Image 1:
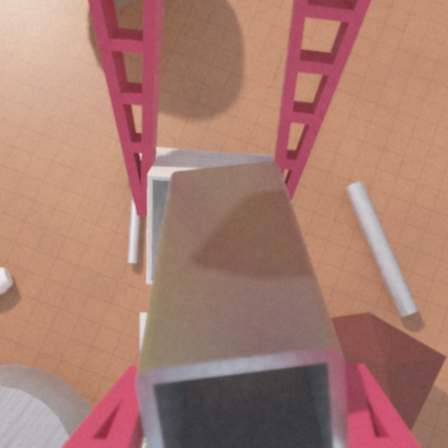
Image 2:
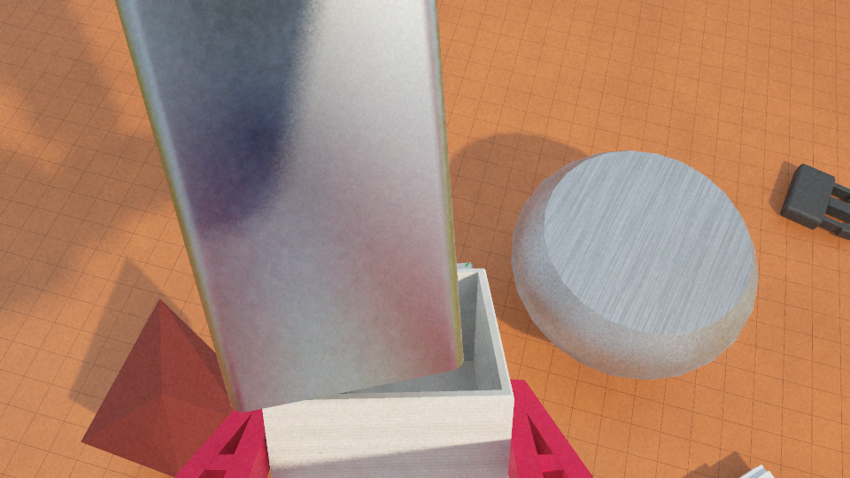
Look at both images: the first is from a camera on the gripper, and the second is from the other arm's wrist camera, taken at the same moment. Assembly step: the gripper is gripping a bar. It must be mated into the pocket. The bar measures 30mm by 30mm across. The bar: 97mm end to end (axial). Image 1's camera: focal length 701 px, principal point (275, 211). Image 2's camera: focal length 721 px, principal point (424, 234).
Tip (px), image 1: (229, 217)
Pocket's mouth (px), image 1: (206, 235)
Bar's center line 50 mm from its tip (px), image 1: (237, 299)
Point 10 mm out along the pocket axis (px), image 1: (203, 248)
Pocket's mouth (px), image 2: (389, 325)
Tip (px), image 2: (339, 322)
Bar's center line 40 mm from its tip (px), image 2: (290, 42)
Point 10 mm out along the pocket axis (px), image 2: (387, 271)
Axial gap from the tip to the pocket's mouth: 7 mm
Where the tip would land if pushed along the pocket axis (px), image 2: (342, 361)
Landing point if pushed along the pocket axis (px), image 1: (231, 208)
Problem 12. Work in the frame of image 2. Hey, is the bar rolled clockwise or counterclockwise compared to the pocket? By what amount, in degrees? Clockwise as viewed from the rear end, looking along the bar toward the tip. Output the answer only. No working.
Counterclockwise, 9°
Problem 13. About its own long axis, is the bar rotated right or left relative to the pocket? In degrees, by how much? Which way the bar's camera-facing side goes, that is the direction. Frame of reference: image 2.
Right, 9°
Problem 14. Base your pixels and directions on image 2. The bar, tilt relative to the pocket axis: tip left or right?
Right
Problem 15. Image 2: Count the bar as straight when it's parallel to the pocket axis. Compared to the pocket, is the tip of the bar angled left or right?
Right.
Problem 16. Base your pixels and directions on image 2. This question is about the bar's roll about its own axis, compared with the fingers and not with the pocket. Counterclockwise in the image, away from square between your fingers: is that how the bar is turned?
Yes
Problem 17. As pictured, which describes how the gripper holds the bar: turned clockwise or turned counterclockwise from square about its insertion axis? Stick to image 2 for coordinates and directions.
It's held turned counterclockwise from square.
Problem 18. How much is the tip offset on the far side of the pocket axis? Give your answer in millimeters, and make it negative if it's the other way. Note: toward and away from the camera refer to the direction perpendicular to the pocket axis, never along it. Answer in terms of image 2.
-8
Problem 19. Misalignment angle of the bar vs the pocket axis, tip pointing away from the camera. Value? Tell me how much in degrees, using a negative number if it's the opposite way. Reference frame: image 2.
0
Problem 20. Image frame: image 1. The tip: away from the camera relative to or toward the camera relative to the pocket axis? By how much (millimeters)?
Toward, 10 mm
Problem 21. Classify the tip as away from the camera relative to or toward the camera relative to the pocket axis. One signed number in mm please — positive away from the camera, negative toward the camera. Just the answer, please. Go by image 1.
-10
